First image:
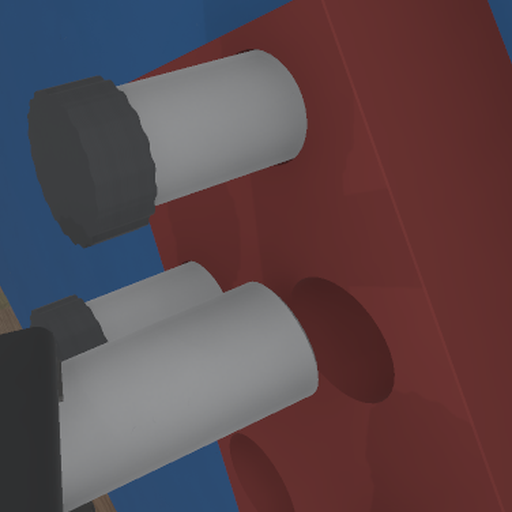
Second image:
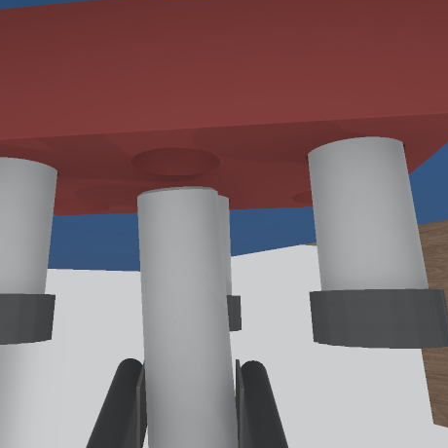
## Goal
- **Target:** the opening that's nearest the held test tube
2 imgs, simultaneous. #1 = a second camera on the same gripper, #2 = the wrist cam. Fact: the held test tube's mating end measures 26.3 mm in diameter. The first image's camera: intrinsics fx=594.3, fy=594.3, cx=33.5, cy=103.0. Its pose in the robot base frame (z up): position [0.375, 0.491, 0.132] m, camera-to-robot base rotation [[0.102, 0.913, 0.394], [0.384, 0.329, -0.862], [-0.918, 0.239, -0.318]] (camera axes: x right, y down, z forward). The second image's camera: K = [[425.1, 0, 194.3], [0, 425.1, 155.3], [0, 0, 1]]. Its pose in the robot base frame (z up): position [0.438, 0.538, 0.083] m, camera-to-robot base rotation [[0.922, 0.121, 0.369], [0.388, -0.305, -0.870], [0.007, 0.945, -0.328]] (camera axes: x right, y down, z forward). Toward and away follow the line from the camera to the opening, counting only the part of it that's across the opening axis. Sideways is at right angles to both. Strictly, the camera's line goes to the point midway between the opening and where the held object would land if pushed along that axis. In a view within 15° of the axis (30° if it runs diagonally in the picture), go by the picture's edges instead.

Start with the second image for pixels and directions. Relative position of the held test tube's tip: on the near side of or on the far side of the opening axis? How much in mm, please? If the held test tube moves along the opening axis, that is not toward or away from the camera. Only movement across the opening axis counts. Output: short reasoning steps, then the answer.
The second image: leading end at x=177, y=192, opening at x=176, y=162
The first image: leading end at x=280, y=335, opening at x=337, y=338
Let g be the gap along the axis, d the offset away from the second image's camera, and s the offset to the right in the second image
s ≈ 0.5 mm
In the second image it looks 9.5 mm out along the axis: 0.95 g + 0.31 d = 9.5
In the first image it looks -5.5 mm across the axis (down is positive): -0.59 d + 0.81 s = -5.5
Solving: g = 6.7 mm, d = 10.0 mm
Answer: far side, 10.0 mm

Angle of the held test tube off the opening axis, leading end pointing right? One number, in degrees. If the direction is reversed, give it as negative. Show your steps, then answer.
Leading end at x=177, y=192
50 mm back along its center line: x=188, y=356
If it were straight, that would be at x=176, y=360
The difference has a component of 12.0 px right
At about 3.38 px/mm, that's 12.0 / 3.38 = 3.6 mm
Its back end leans asin(3.6 / 50) = 4° that way, so its leading end points left
Answer: -4

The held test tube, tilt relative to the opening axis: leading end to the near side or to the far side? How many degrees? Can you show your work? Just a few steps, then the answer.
If it were straight, the held test tube would be seen about 76° from end-on
It's seen about 83° from end-on
Its back end leans 83 - 76 = 7° to the far side, so its leading end points to the near side
Answer: near side, 7°

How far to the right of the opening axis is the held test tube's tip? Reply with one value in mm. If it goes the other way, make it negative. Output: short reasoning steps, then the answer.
Leading end at x=177, y=192, opening at x=176, y=162
Gap along the axis ≈ 6.7 mm
Pushed straight in, it lands at x=177, y=172
Its miss has a component of 1.5 px right
Scale that way ≈ 3.12 px/mm
Offset = 1.5 / 3.12 = 0.5 mm
Answer: +0.5
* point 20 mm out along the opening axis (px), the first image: x=265, y=373
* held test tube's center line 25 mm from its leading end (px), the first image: x=186, y=377
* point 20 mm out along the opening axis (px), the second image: x=175, y=227
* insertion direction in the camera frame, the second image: [-0.01, -0.94, 0.33]
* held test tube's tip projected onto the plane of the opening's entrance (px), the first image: x=303, y=324

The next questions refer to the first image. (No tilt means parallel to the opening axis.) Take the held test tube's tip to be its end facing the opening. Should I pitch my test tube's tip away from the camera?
Yes.

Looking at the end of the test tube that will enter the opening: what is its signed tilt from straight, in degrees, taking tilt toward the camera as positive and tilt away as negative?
8°
